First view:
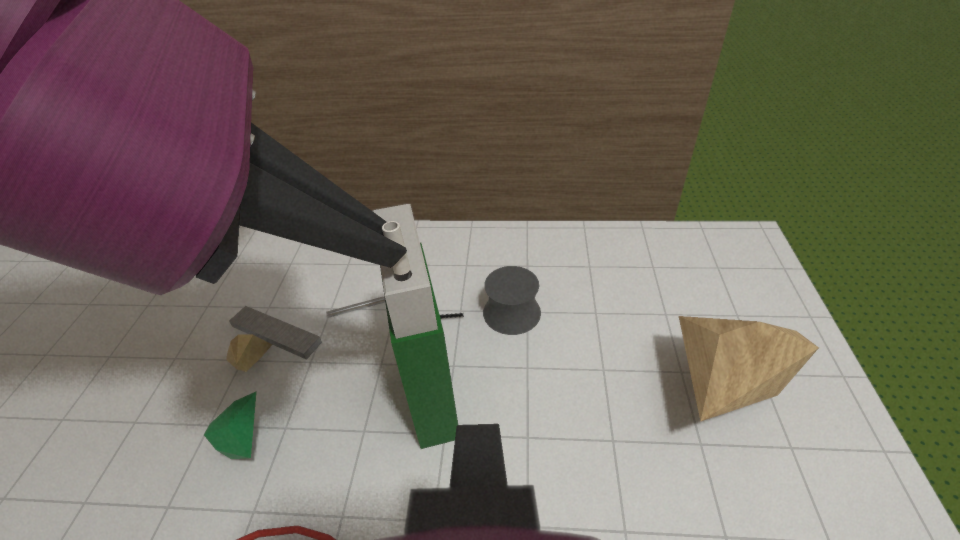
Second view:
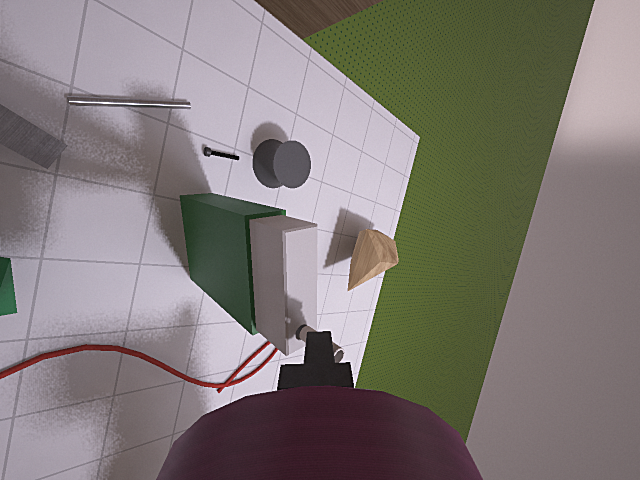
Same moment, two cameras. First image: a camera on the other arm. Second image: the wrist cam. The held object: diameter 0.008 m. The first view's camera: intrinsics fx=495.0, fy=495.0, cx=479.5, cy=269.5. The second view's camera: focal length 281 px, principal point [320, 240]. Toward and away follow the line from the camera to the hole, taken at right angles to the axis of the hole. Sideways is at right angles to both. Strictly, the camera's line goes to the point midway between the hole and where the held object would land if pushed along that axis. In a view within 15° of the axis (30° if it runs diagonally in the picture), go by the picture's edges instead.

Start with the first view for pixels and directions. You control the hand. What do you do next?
Swing the held object's back end 2° toward the viewer, pivoting on its leading end. Shift the held object 0.8 mm toward the viewer. Then push it straight in.
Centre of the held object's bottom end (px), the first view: [402, 269]
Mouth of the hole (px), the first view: [402, 274]
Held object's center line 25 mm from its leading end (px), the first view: [391, 227]
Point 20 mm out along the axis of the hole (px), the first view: [395, 242]
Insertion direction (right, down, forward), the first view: [0.05, 0.73, 0.69]
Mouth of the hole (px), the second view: [302, 332]
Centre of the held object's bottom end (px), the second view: [305, 333]
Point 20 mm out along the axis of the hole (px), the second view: [327, 350]
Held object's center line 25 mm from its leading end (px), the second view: [338, 355]
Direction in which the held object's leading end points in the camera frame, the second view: [-0.64, -0.18, 0.74]
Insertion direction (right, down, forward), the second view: [-0.67, -0.21, 0.71]
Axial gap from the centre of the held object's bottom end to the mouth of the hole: 2.7 mm
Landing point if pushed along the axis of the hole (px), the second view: [302, 330]
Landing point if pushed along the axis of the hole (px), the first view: [402, 273]
